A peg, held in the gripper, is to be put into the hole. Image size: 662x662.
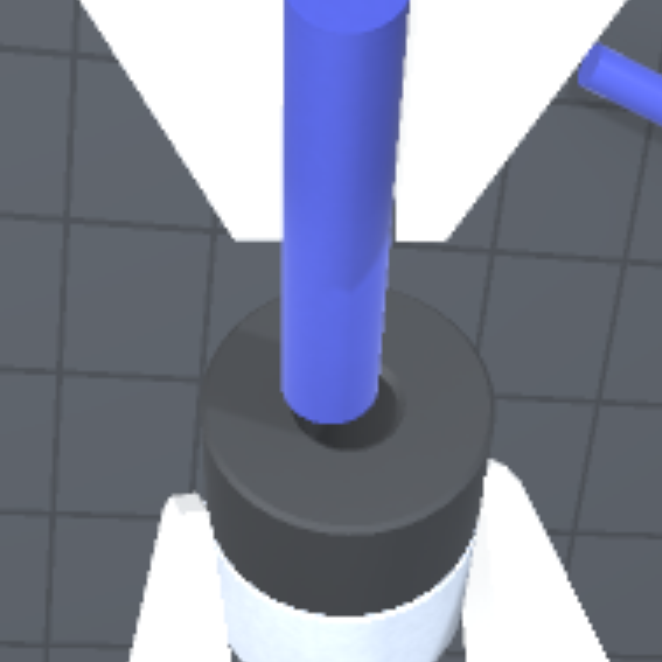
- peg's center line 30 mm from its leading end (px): [345, 24]

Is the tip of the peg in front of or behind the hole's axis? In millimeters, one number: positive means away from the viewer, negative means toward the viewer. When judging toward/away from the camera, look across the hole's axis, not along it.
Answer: 0.0

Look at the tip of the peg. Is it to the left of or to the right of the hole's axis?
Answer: left

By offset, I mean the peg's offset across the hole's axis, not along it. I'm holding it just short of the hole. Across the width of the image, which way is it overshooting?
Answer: To the left.
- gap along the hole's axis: 2.0 mm
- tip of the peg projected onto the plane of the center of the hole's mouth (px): [329, 400]

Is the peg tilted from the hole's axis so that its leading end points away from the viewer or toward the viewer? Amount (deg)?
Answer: away, 1°
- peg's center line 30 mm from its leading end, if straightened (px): [345, 14]
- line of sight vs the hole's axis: 36°
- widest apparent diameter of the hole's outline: 99 px
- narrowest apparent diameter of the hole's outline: 84 px
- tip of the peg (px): [329, 382]
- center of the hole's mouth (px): [348, 402]
